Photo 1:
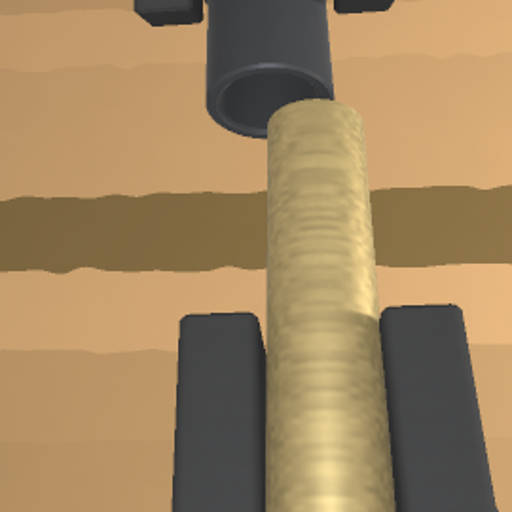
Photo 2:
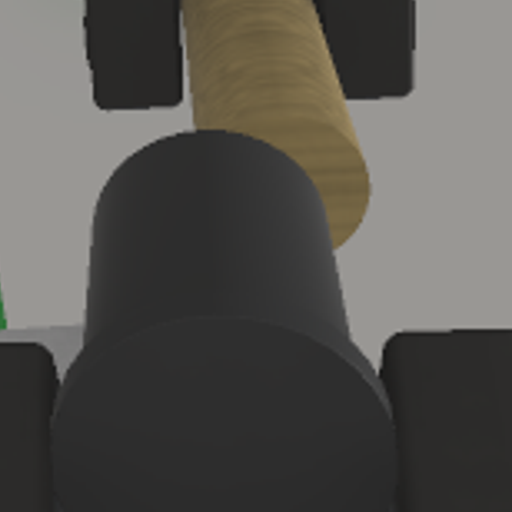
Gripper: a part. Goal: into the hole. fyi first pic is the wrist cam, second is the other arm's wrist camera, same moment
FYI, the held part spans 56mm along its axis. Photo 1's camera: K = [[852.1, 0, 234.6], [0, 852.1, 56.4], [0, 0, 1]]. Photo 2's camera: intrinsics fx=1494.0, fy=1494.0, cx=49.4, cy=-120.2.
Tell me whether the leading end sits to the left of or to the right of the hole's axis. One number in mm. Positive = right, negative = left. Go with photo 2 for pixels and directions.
5.9
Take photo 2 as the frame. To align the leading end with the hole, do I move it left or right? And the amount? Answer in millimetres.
left, 5.9 mm
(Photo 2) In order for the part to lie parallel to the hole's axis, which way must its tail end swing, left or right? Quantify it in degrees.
right, 2°
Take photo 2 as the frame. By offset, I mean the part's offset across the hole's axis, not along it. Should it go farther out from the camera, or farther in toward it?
Farther out from the camera, 0.9 mm.
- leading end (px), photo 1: [315, 127]
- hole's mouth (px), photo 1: [269, 105]
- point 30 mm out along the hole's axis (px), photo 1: [276, 324]
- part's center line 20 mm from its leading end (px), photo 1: [320, 268]
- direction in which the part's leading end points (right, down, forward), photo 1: [0.03, -0.77, 0.64]
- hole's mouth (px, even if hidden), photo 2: [209, 231]
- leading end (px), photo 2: [285, 191]
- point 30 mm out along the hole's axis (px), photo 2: [199, 54]
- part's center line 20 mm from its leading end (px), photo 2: [261, 77]
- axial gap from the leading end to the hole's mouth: 3.2 mm
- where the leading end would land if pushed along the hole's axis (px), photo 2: [288, 214]
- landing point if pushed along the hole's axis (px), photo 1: [314, 107]
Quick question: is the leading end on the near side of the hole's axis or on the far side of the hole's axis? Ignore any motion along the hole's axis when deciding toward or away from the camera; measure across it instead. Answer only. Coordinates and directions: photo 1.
far side
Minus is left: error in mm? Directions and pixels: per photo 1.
5.9 mm
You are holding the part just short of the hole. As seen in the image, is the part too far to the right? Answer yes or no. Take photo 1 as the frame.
Yes
